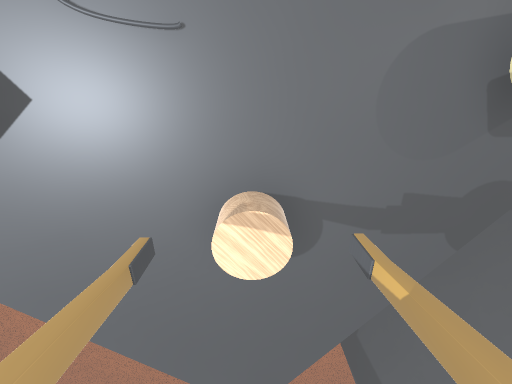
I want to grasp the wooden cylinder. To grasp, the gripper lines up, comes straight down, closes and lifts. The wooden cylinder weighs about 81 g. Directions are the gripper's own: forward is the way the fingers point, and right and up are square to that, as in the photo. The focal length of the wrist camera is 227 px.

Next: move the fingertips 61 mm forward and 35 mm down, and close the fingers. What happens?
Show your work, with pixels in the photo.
Open fingertips: (188, 238) and (314, 236)
Their height above the table: 26 mm
Way in: clear.
The fingers overlap it by 15 mm from their tips.
Width at the pads: 64 mm
Once gripped, the pads press on it head-on.
Weight: about 81 g
Center of mass: (252, 234), 0 mm horizontally from the middle of where it's gripped
The pads can hold that.
Answer: It's held firmly, and lifts cleanly.

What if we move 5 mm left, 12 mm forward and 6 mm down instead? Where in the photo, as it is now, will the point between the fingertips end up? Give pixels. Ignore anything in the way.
(244, 241)

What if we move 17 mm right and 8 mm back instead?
(285, 252)

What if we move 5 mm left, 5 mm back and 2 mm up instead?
(243, 246)

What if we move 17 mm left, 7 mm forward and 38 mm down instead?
(227, 287)
